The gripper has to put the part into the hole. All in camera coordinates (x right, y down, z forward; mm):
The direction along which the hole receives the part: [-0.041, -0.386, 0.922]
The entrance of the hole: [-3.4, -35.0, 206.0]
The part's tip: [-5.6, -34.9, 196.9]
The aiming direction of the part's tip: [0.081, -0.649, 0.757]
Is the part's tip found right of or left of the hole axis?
Left
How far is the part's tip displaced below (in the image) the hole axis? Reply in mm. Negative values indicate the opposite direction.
-3.4
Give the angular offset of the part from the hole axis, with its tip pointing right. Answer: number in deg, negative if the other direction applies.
7
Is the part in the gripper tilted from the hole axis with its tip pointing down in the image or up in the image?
Up
